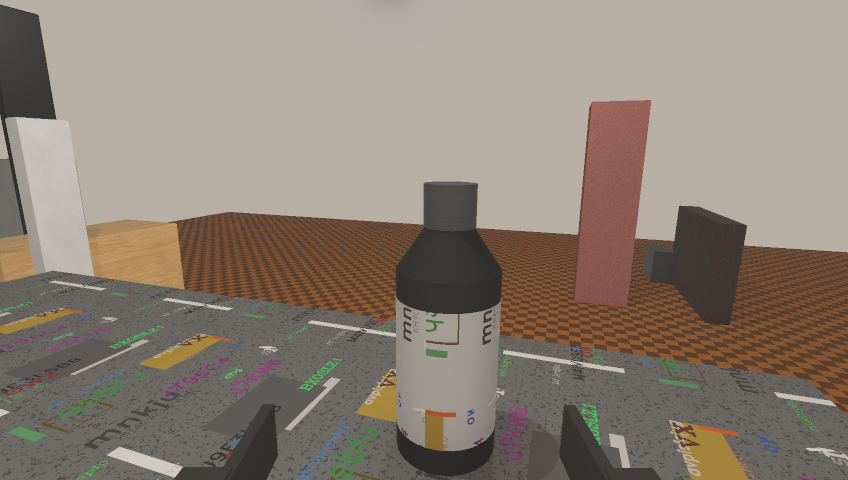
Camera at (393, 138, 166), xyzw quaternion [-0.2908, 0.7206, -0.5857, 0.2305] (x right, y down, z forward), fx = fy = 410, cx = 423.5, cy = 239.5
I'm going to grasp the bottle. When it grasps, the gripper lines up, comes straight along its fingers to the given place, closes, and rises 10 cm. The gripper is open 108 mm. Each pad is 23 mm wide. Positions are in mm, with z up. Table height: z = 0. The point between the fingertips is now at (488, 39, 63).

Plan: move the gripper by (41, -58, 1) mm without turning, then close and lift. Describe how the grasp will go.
It's held firmly, and lifts cleanly.
